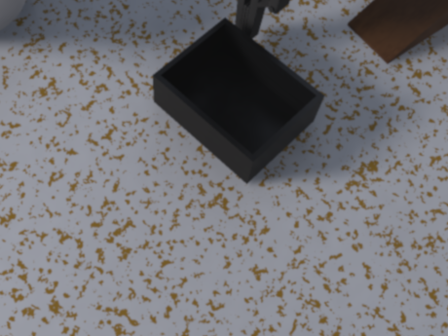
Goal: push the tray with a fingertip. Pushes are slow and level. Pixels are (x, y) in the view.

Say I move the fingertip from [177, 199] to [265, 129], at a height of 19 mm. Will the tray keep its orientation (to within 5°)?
No.
